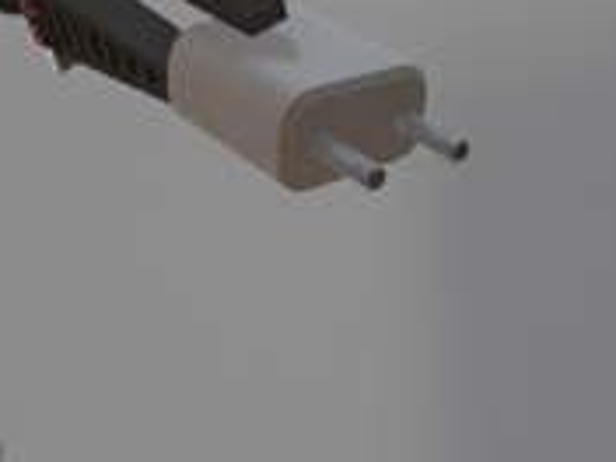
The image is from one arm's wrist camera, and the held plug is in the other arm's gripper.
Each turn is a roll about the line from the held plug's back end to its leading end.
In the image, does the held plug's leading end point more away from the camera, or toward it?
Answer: toward
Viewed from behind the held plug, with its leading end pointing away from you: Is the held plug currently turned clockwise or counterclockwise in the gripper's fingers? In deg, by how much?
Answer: counterclockwise, 17°
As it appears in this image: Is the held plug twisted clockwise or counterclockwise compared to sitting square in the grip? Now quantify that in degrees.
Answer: clockwise, 17°
